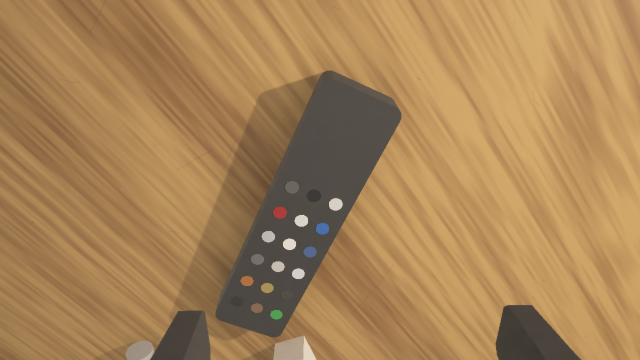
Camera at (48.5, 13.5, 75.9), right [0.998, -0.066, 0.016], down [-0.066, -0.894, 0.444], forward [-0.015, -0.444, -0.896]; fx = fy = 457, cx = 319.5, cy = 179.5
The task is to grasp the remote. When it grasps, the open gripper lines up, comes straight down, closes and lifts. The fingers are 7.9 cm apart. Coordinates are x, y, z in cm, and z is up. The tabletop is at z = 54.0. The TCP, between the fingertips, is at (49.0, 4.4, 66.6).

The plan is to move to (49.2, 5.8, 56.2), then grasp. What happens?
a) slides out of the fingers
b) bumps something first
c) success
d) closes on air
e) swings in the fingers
d

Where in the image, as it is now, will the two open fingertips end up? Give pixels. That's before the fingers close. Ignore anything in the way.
(253, 140) and (423, 138)

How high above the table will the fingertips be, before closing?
2.2 cm

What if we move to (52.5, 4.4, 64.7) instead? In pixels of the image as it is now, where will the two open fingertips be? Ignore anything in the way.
(334, 276) and (590, 272)

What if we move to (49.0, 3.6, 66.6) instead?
(212, 352) and (496, 347)

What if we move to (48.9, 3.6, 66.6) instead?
(208, 349) and (491, 344)
